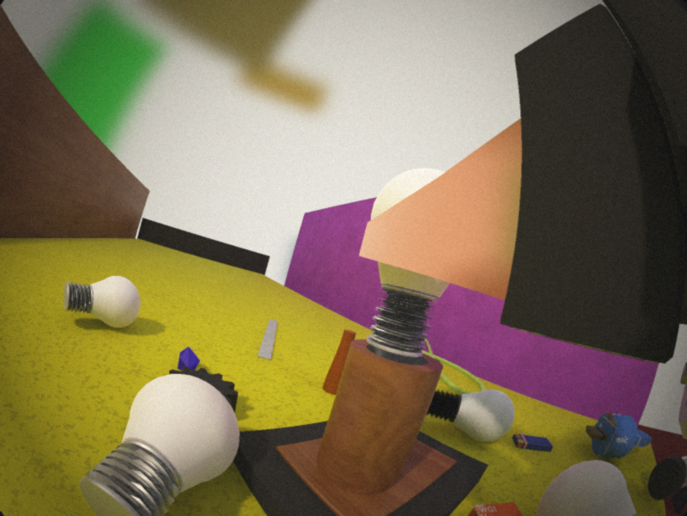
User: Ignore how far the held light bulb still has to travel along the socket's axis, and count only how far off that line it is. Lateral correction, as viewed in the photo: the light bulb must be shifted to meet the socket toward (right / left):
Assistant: Right
